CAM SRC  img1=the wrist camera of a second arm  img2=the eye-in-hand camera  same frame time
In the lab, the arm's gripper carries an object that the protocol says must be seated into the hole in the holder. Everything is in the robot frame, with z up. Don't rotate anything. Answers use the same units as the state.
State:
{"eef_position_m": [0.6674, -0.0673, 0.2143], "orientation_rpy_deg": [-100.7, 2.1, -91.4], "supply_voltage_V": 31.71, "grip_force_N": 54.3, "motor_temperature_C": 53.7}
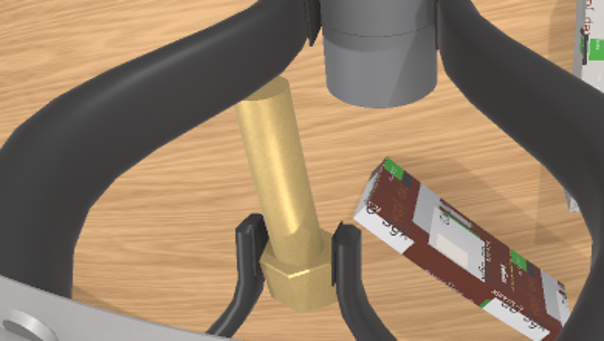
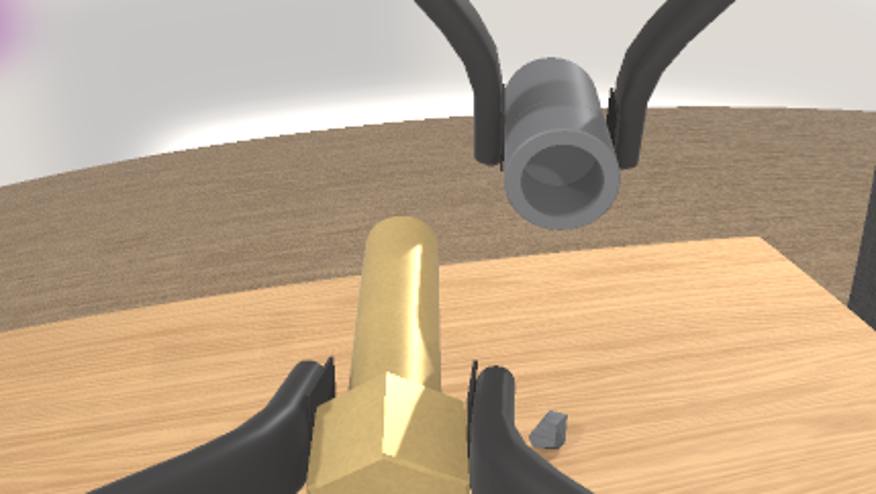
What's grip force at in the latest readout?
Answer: 54.3 N
